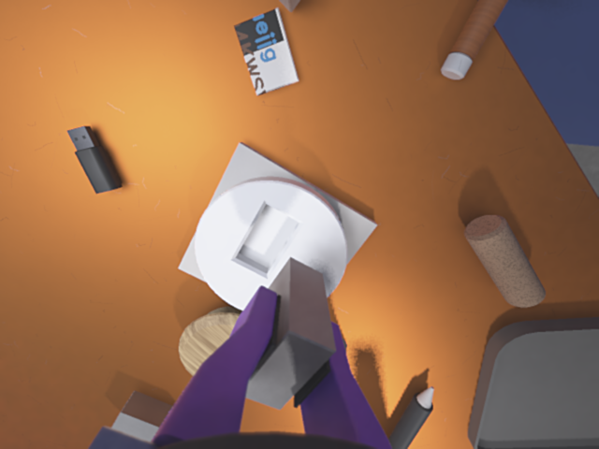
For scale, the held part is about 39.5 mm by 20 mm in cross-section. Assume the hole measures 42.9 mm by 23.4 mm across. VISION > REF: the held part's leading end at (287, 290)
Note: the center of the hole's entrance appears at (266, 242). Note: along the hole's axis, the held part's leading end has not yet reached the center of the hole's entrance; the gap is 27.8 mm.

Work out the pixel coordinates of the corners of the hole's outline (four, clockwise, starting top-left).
(265, 204), (299, 224), (266, 275), (234, 259)
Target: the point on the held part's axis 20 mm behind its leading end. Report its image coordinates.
(286, 317)
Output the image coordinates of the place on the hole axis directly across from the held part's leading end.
(258, 265)
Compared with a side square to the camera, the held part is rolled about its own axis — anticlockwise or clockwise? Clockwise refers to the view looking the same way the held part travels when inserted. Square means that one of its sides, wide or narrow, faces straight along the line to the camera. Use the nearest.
Clockwise
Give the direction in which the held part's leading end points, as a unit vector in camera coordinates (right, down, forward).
[-0.02, -0.41, 0.91]
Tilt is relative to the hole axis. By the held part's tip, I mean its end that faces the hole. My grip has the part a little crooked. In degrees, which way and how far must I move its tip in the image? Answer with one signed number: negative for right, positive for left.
-3°
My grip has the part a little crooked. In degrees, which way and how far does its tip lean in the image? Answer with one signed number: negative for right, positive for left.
3°
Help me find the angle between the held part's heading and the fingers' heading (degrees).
4 deg
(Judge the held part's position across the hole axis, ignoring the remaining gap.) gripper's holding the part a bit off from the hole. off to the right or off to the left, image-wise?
to the right
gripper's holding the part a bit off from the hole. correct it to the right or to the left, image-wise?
to the left
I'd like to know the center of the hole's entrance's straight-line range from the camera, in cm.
16.5 cm
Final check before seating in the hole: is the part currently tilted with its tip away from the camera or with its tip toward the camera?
It is tilted with its tip 2° toward the camera.
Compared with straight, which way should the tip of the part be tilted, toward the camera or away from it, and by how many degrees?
Away from the camera, 2°
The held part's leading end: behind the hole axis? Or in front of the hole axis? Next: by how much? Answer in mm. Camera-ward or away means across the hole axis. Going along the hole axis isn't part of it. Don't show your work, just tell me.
Behind, 12.2 mm
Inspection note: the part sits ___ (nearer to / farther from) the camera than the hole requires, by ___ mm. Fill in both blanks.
Farther from, 12.2 mm
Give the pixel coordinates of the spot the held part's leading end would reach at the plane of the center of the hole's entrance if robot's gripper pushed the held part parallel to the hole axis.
(290, 264)
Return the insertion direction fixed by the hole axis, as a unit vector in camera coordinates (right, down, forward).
[0.03, -0.37, 0.93]
